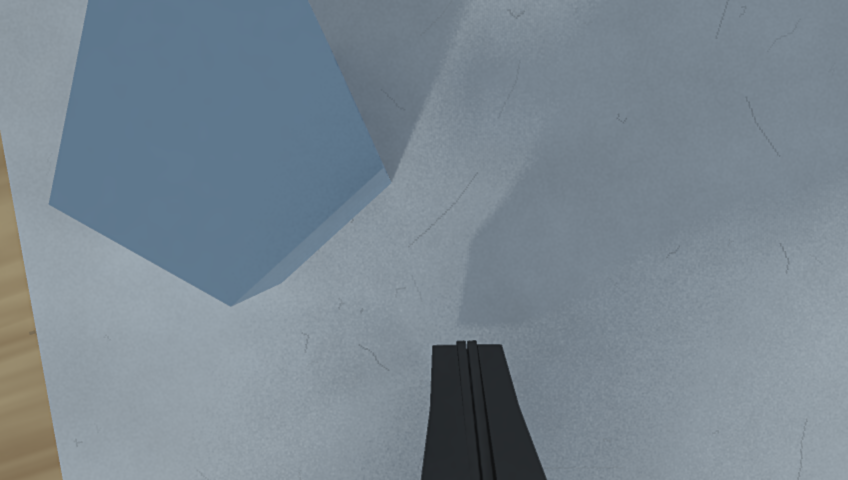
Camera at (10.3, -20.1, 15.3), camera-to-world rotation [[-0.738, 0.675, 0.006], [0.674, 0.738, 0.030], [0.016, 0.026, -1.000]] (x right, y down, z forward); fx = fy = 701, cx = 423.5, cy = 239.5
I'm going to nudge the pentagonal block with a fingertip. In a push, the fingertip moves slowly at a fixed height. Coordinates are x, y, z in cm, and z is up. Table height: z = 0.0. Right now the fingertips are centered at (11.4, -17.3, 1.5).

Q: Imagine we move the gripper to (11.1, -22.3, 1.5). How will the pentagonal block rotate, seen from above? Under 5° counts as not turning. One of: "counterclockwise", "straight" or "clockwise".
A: counterclockwise
